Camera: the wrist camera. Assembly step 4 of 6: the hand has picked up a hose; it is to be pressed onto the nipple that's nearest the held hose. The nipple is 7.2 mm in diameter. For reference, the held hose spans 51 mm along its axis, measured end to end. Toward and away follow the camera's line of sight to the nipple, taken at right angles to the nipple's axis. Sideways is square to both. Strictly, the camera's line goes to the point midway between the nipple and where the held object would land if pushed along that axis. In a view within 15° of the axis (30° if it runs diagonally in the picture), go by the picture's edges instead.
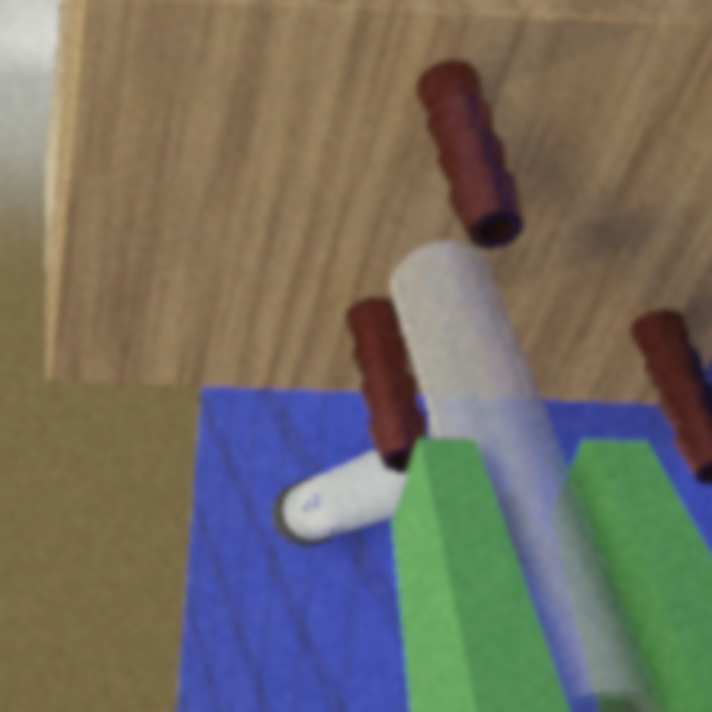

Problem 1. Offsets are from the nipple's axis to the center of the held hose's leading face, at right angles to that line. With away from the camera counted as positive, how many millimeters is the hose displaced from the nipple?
2.8 mm
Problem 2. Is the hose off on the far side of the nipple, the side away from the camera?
Yes
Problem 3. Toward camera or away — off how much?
2.8 mm away from the camera.
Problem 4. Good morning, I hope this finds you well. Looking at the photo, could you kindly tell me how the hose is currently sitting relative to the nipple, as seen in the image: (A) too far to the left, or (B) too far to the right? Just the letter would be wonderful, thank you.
A
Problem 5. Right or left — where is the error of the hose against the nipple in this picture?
Left
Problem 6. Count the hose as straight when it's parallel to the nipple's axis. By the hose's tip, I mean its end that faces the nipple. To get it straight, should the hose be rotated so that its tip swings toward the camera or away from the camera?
Toward the camera
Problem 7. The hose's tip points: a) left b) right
a
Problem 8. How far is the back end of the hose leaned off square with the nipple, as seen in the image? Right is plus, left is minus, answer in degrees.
2°
